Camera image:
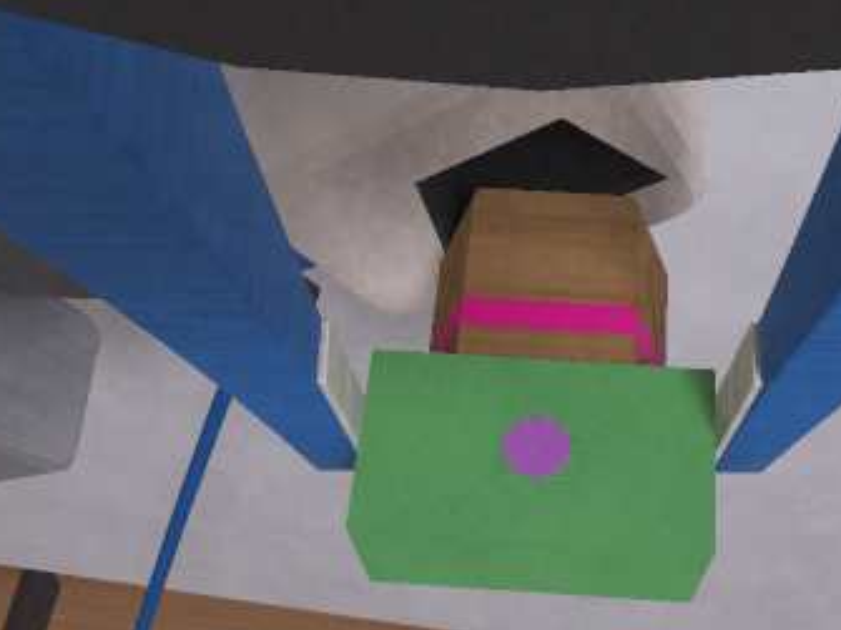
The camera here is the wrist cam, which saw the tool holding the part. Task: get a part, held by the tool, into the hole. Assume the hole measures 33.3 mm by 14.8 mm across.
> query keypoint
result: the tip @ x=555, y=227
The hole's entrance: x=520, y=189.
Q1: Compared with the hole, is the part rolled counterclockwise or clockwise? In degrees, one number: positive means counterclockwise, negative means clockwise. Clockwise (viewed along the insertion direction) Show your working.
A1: Across its tip, its midline runs from x=445, y=221 to x=665, y=233
Matched to the hole, that would run from x=465, y=259 to x=656, y=191
So it's rolled about 32° clockwise
Final answer: -32
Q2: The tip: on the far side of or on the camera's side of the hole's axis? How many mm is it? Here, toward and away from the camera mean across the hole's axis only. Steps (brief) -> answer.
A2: Tip at x=555, y=227, hole at x=520, y=189
Gap along the axis ≈ 4.5 mm
Pushed straight in, it lands at x=555, y=199
Its miss has a component of 10.1 px away from the camera
Scale that way ≈ 4.88 px/mm
Offset = 10.1 / 4.88 = 2.1 mm
Final answer: 2.1 mm to the far side
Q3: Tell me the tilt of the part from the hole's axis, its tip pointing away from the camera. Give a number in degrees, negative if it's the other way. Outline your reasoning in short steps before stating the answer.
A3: If it were straight, the part would be seen about 53° from end-on
It's seen about 50° from end-on
Its back end leans 53 - 50 = 3° towards the camera, so its tip points away from the camera
Final answer: 3
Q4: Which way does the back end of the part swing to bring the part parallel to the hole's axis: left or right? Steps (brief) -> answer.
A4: Tip at x=555, y=227
30 mm back along its center line: x=540, y=422
If it were straight, that would be at x=555, y=428
The difference has a component of 15.1 px left
At about 7.98 px/mm, that's 15.1 / 7.98 = 1.9 mm
Its back end leans asin(1.9 / 30) = 4° that way, so its tip points right
Final answer: Right
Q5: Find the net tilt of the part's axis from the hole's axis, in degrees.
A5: 5
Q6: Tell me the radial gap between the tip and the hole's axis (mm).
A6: 5.2
